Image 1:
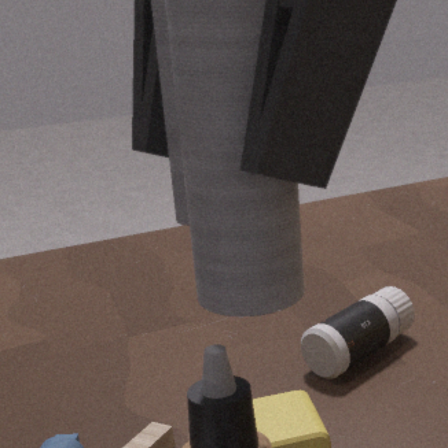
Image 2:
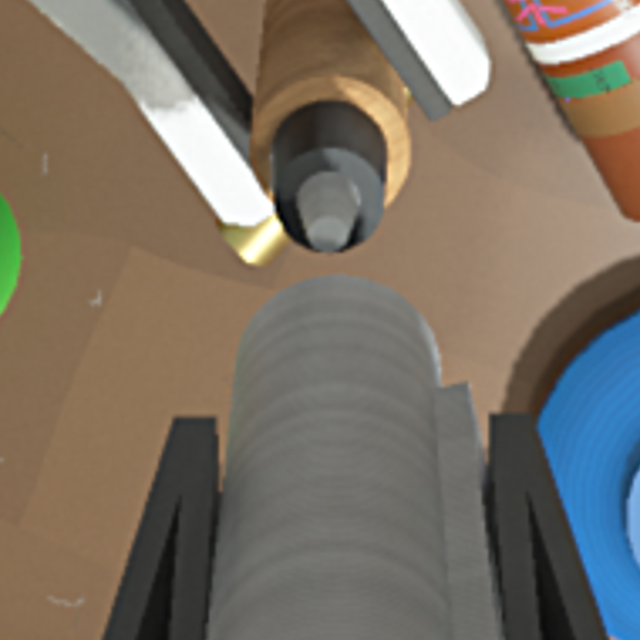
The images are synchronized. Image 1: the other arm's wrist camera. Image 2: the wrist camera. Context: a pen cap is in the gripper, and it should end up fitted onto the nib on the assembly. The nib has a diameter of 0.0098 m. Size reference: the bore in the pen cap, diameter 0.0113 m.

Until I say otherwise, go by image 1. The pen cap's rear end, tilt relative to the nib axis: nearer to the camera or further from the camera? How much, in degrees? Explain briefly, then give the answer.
Leading end at (251, 296)
30 mm back along its center line: (234, 88)
If it were straight, that would be at (234, 88)
The difference has a component of 0.0 px nearer to the camera
At about 1.26 px/mm, that's 0.0 / 1.26 = 0.0 mm
Its rear end leans asin(0.0 / 30) = 0° that way
So: 0°
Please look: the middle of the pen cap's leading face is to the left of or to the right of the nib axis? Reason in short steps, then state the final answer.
Leading end at (251, 296), nib at (214, 349)
Gap along the axis ≈ 4.9 mm
Pushed straight on, it lands at (254, 326)
Its miss has a component of 41.3 px to the right
Scale that way ≈ 7.15 px/mm
Offset = 41.3 / 7.15 = 5.8 mm
So: right
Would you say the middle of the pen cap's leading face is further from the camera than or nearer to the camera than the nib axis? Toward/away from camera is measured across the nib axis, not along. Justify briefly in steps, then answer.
Image 1: leading end at (251, 296), nib at (214, 349)
Image 2: leading end at (337, 368), nib at (328, 234)
Let g be the gap along the axis, d the offset away from image 1's camera, and s the offset to the right in image 1
s ≈ 5.8 mm
In image 1 it looks 7.1 mm out along the axis: 0.9 g + 0.44 d - 0.01 s = 7.1
In image 2 it looks 0.9 mm across the axis (right is positive): 0.75 d - 0.67 s = 0.9
Solving: g = 4.8 mm, d = 6.4 mm
So: further
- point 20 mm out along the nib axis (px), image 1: (200, 212)
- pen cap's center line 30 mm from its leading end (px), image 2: (336, 596)
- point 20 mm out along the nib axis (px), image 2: (326, 356)
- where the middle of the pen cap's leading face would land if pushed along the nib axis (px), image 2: (337, 338)
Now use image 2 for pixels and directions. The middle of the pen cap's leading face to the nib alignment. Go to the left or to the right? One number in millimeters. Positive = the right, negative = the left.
-0.8
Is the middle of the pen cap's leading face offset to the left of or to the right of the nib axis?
right
